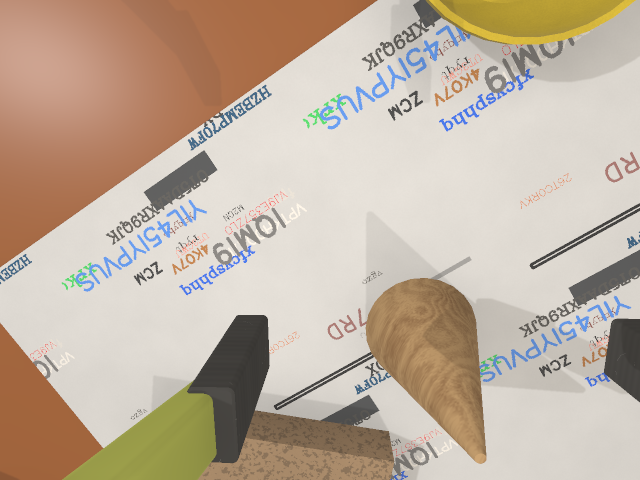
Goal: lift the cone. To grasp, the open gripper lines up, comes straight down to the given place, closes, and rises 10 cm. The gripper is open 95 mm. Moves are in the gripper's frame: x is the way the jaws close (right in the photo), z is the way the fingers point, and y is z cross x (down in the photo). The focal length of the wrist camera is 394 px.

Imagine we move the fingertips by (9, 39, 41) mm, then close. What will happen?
A finger catches its edge, and pushes it aside.
